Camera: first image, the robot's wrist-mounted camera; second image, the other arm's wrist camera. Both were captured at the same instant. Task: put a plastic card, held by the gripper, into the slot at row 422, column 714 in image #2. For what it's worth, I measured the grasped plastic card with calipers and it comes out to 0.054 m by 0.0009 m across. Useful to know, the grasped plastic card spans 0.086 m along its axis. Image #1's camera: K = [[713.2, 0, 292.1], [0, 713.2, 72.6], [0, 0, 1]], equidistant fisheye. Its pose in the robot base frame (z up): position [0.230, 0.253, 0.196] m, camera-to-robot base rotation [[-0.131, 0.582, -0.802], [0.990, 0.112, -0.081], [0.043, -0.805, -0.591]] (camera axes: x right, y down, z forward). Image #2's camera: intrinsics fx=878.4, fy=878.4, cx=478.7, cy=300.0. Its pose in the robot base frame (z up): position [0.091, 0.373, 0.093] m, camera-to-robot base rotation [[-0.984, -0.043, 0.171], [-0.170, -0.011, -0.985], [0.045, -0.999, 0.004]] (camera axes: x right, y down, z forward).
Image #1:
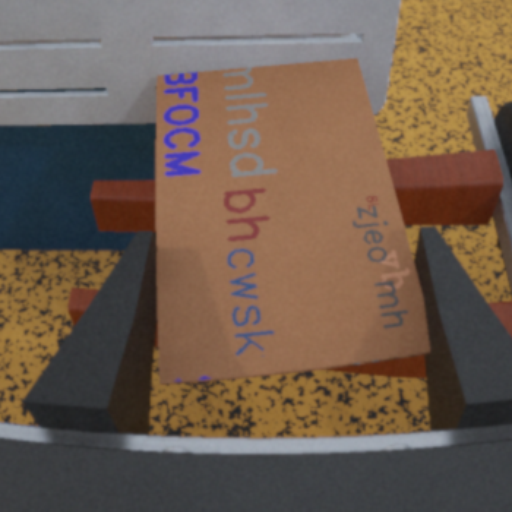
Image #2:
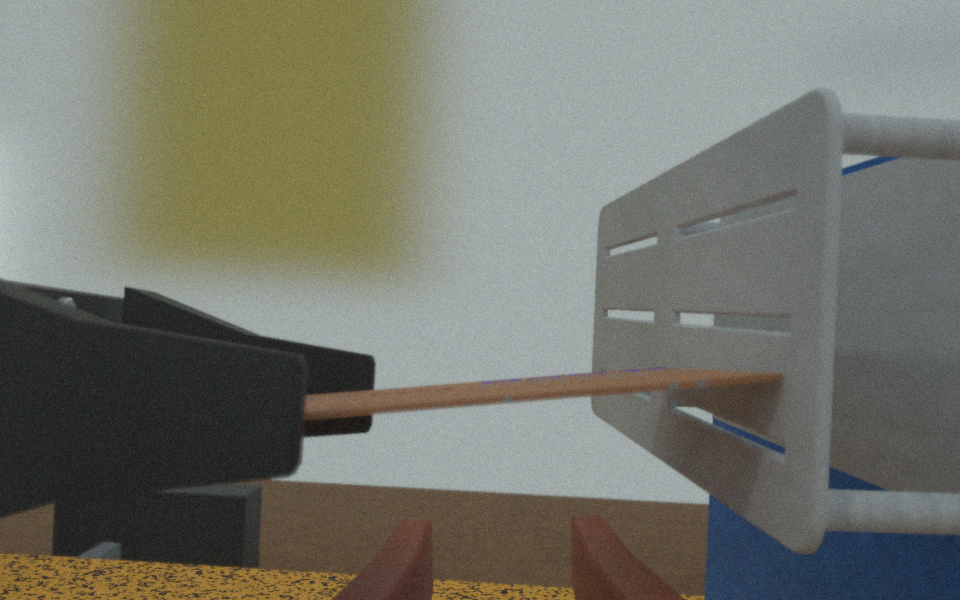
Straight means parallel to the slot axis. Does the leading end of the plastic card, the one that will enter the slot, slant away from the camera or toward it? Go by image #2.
away

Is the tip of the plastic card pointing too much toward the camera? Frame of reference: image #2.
No

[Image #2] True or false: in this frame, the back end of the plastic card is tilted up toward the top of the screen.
False

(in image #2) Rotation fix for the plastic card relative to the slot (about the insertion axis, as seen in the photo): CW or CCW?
CW

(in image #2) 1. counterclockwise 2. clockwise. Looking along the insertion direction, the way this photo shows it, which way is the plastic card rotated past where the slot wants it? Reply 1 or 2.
1

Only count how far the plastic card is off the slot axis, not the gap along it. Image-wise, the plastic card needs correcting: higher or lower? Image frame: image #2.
Lower

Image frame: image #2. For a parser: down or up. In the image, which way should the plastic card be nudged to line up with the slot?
down
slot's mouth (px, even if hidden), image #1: [257, 88]
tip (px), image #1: [257, 67]
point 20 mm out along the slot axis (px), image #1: [261, 136]
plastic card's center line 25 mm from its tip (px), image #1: [267, 137]
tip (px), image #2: [710, 372]
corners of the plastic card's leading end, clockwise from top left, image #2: [662, 366], [778, 373], [779, 380], [663, 371]
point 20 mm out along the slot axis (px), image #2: [590, 417]
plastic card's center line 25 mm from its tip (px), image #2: [556, 384]
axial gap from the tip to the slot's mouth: 1 mm
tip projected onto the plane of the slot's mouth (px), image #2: [716, 372]
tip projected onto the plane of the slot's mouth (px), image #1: [257, 65]
